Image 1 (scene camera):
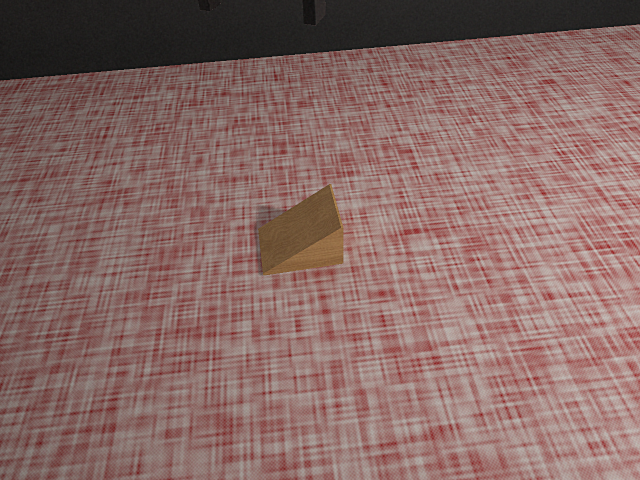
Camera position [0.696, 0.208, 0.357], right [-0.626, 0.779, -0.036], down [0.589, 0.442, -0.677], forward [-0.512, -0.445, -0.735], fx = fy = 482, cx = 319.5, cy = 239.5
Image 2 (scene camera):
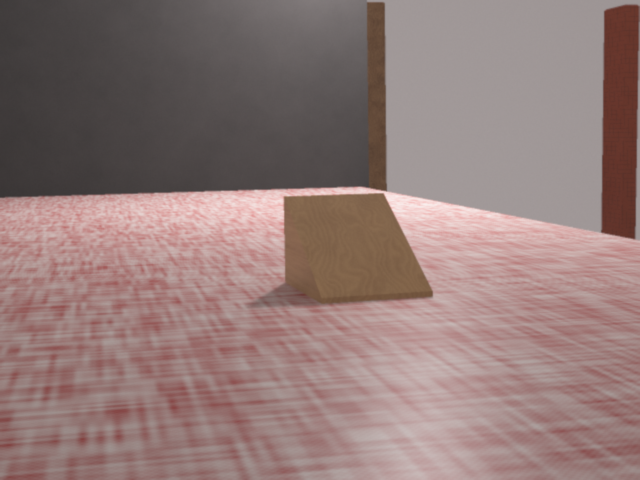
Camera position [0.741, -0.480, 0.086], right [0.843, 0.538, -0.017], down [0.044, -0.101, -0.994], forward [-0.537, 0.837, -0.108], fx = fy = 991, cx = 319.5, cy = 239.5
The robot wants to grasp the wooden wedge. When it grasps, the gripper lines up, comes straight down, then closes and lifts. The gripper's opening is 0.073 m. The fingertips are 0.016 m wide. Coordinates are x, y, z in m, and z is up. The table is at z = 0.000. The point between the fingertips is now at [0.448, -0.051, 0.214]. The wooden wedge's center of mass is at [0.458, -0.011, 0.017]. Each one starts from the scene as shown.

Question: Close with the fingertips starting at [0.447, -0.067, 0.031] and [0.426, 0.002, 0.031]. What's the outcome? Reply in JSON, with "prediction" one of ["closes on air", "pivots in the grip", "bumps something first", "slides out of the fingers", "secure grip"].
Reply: {"prediction": "slides out of the fingers"}

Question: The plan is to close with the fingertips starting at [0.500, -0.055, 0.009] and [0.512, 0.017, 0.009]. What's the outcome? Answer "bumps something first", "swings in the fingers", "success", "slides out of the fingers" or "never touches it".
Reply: slides out of the fingers
